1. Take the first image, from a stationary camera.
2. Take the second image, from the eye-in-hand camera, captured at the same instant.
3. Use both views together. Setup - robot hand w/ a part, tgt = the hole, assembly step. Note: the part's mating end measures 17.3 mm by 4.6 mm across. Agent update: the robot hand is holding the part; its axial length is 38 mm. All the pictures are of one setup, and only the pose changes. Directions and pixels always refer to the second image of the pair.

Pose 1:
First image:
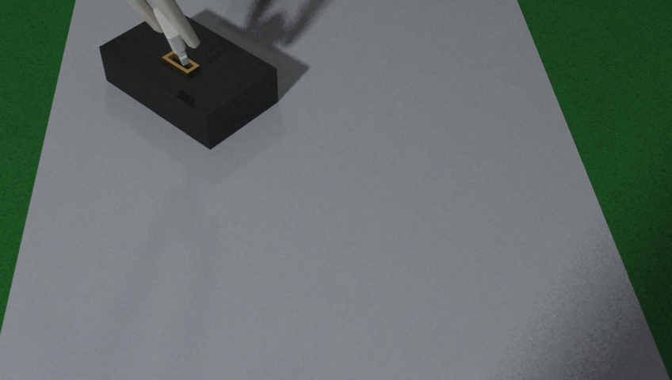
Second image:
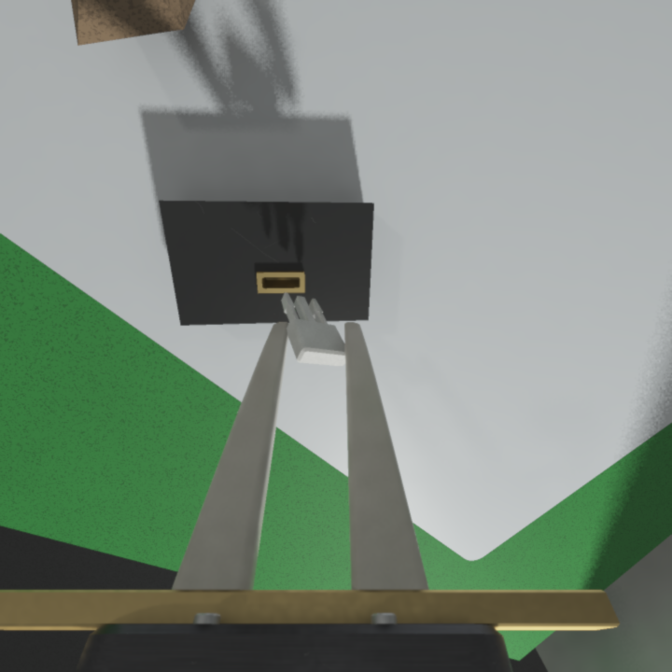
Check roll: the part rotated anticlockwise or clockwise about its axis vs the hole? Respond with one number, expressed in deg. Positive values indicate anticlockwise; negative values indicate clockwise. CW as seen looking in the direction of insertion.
-21.8
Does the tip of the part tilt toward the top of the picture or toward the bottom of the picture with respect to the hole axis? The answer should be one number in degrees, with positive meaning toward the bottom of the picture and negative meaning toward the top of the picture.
-21.1
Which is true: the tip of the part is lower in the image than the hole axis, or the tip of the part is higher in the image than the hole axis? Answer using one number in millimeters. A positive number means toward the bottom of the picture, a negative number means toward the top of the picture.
5
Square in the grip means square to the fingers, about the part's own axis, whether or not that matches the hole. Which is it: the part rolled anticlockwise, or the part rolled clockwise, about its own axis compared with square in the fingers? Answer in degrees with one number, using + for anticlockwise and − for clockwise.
-27.5
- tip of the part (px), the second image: (298, 299)
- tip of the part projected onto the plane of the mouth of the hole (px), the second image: (298, 292)
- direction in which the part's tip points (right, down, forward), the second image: [-0.34, -0.66, 0.68]

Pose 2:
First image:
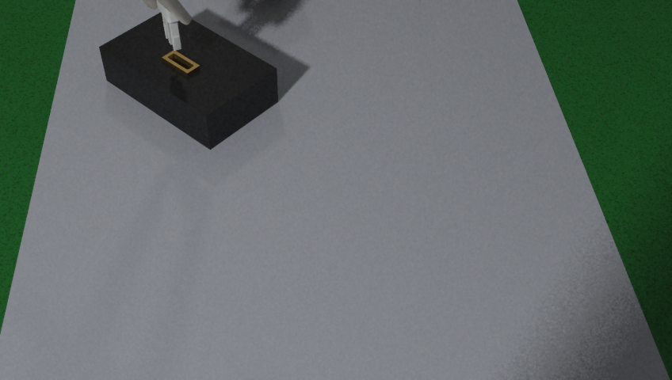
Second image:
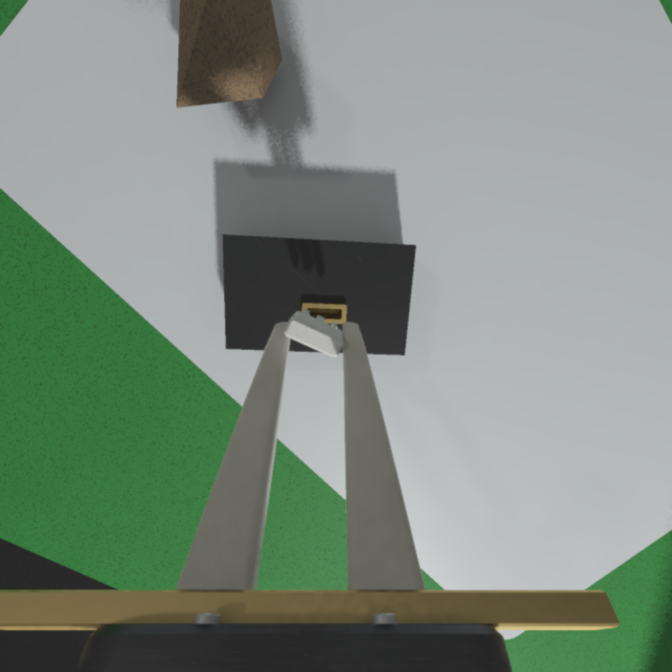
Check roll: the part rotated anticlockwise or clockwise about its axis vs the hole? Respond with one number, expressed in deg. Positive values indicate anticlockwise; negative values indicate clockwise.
-22.4
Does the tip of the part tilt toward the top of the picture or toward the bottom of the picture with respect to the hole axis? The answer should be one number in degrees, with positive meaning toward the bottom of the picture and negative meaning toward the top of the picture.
1.5
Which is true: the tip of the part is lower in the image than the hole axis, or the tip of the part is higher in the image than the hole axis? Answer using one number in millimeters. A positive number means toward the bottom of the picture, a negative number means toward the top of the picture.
1
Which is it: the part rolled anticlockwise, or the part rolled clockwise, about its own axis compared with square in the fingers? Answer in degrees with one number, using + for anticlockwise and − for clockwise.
-25.2
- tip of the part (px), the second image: (319, 320)
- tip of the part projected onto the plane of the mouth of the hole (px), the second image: (319, 315)
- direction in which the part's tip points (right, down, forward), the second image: [0.00, -0.21, 0.98]

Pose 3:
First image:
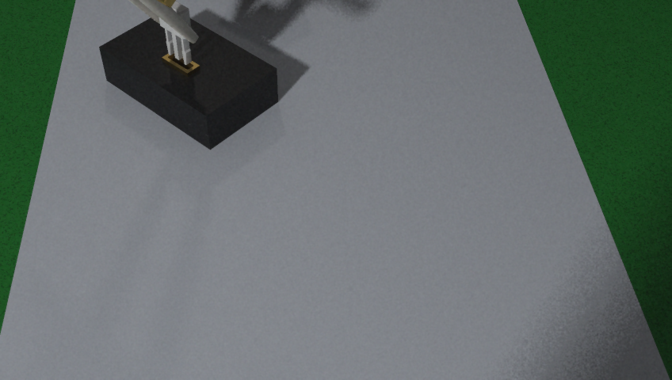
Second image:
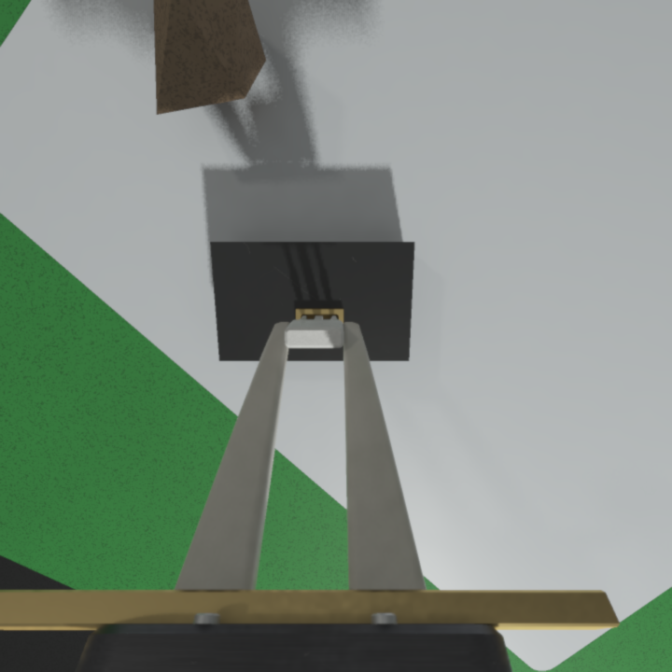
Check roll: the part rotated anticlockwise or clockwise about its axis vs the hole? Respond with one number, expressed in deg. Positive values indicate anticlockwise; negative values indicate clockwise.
0.0
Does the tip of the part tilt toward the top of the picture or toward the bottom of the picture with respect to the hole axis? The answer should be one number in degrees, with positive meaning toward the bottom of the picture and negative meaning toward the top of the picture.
0.0
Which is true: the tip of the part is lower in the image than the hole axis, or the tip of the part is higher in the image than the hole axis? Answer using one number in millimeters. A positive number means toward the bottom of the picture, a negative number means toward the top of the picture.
0
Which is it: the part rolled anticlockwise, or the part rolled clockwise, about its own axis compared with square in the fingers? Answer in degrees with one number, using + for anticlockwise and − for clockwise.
0.0
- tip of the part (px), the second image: (319, 320)
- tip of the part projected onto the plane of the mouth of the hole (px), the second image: (319, 319)
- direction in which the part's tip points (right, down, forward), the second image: [0.00, -0.21, 0.98]

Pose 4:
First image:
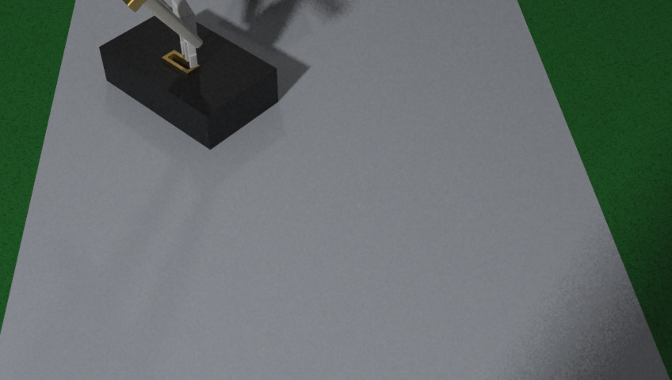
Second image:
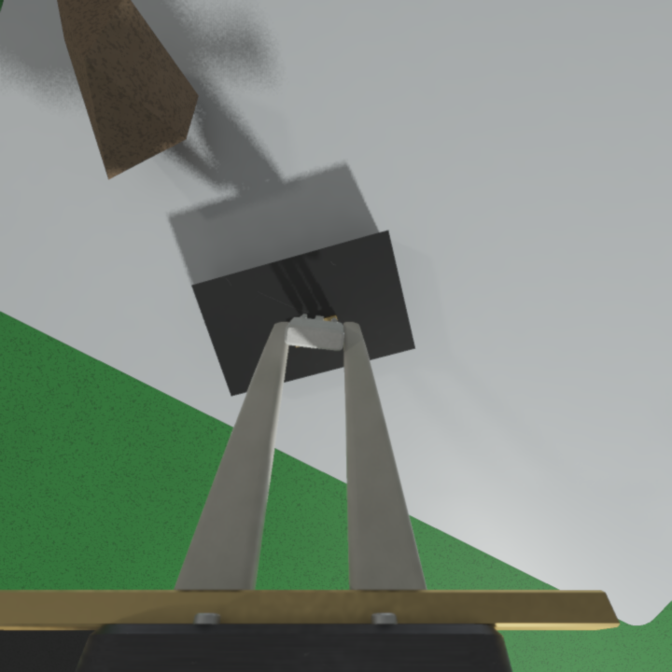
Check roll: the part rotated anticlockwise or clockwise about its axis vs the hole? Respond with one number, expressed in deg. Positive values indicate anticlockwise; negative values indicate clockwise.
-22.5
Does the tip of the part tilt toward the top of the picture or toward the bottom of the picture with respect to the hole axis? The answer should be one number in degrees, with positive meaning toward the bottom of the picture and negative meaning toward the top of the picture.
0.0
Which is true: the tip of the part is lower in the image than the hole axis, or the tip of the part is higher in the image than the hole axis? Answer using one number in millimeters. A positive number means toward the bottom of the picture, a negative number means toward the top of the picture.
-5
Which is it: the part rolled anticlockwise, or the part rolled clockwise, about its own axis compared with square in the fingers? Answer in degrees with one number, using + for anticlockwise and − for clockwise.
-7.3
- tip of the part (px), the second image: (319, 320)
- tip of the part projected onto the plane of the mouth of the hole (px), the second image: (319, 320)
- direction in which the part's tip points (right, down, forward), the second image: [0.00, -0.21, 0.98]
